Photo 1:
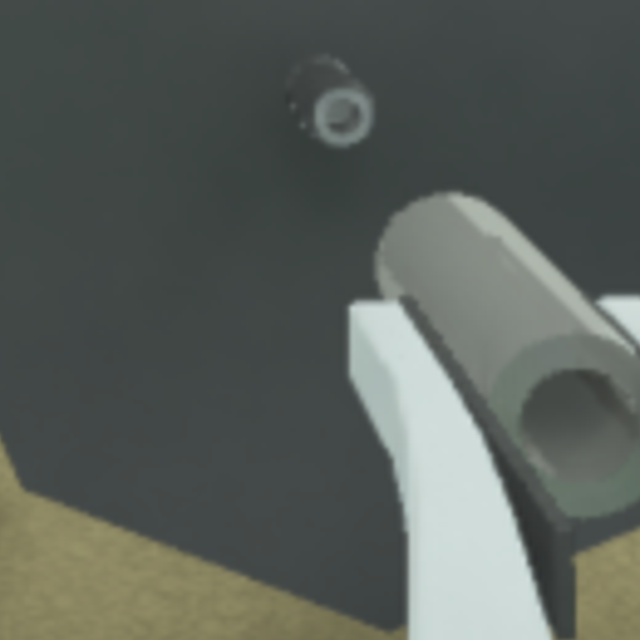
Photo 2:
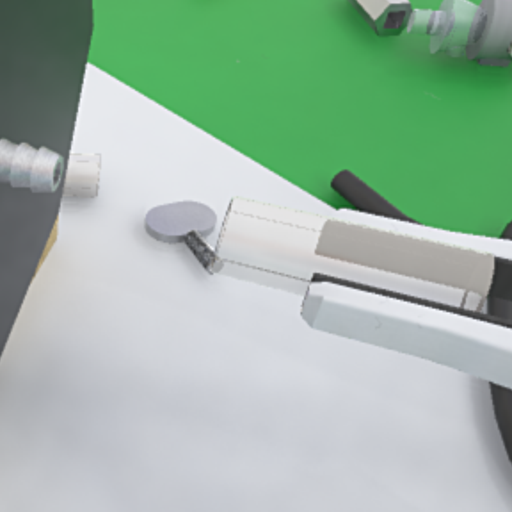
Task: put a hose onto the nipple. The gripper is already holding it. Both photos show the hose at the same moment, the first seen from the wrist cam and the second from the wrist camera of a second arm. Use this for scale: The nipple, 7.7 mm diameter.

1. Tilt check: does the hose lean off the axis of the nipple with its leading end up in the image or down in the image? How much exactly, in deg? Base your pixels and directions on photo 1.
0°

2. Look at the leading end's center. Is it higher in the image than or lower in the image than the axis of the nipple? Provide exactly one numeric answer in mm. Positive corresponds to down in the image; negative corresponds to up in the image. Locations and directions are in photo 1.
7.3

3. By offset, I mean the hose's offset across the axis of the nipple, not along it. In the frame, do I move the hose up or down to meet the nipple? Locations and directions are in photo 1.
up
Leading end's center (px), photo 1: (448, 264)
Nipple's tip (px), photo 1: (343, 116)
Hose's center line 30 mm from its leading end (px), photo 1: (548, 388)
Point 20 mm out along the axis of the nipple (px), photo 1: (384, 163)
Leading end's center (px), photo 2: (221, 234)
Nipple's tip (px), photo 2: (57, 173)
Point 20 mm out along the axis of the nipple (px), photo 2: (177, 200)
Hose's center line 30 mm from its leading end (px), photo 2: (423, 282)
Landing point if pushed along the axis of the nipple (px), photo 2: (62, 197)
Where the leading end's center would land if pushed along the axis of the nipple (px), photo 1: (382, 185)
